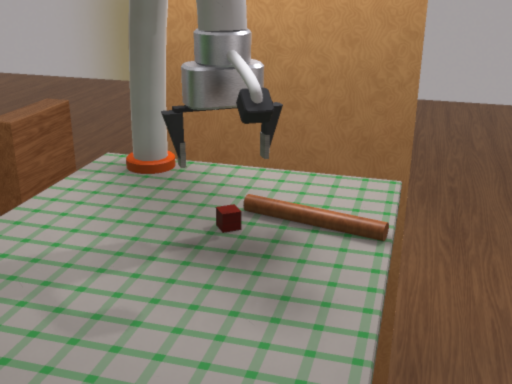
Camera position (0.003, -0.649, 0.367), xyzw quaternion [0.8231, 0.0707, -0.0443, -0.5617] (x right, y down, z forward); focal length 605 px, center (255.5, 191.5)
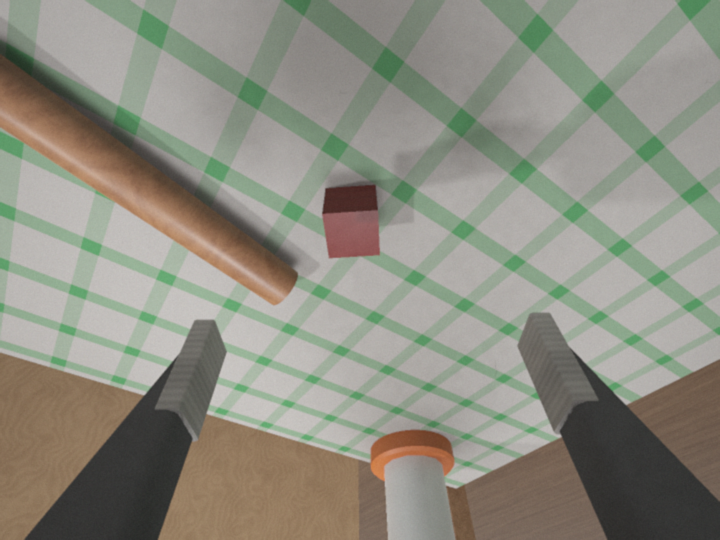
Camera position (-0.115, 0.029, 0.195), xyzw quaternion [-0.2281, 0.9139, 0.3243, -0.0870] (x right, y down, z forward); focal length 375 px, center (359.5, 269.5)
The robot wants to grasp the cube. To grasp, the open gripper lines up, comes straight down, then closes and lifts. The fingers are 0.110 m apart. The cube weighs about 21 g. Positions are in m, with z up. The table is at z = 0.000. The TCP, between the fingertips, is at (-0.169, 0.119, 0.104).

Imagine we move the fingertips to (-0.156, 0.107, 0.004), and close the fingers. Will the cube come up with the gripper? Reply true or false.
false

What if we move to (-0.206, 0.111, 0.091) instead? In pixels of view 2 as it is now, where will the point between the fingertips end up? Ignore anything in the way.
(459, 325)

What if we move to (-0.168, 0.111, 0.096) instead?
(379, 303)

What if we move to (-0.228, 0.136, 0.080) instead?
(457, 355)

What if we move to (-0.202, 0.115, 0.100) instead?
(448, 346)

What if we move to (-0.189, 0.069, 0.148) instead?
(572, 381)

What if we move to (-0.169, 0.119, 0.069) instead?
(369, 272)

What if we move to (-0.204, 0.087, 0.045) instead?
(465, 220)

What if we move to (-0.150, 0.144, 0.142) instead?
(282, 457)
